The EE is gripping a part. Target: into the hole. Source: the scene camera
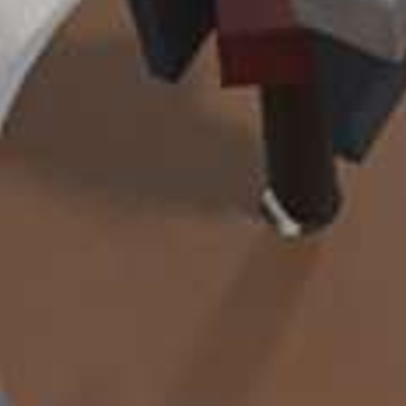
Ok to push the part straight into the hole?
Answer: No. Swing the part's tail end 2° left and 4° to the near side, pivoting on its tip. Move the part 2.1 mm to the far side. Then slide it straight in.
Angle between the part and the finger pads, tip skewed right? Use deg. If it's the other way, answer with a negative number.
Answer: 2
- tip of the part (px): x=304, y=206
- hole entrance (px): x=301, y=200
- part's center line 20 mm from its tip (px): x=298, y=124
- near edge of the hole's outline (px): x=306, y=234
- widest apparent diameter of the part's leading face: 45 px
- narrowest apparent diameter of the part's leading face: 36 px
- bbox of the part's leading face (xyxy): [282, 188, 327, 224]
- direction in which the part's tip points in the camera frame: [-0.05, 0.65, 0.75]
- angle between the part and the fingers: 9°
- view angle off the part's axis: 37°
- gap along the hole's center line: 1.3 mm
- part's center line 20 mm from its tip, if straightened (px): x=293, y=133
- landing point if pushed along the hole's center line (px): x=305, y=211
